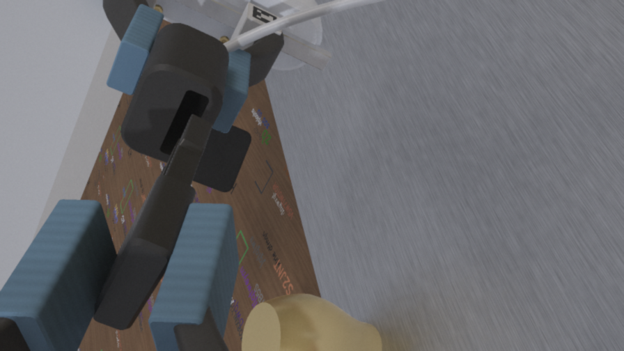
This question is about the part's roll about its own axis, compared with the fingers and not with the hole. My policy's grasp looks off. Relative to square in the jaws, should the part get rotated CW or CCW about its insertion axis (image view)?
CCW
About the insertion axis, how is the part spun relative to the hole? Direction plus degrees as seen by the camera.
CW 2°
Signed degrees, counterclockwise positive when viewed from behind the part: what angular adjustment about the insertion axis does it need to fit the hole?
+2
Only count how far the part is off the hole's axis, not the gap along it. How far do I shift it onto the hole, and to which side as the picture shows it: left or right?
2 mm to the left
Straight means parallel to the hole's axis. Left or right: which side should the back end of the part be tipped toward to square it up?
Right
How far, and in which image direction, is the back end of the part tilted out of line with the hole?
6° to the left
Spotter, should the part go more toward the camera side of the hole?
No
